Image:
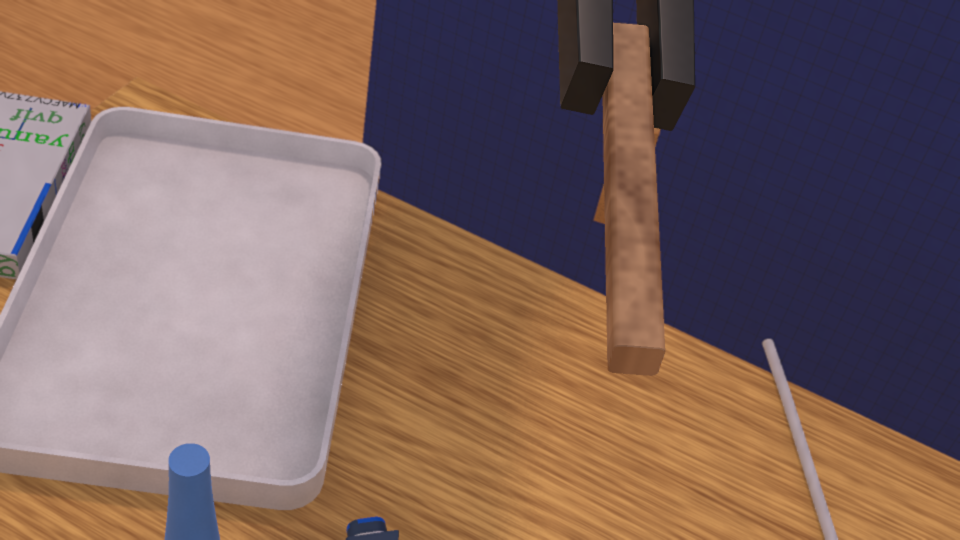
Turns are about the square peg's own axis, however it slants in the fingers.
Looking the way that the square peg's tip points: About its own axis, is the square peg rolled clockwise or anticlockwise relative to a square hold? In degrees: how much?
Clockwise, 9°
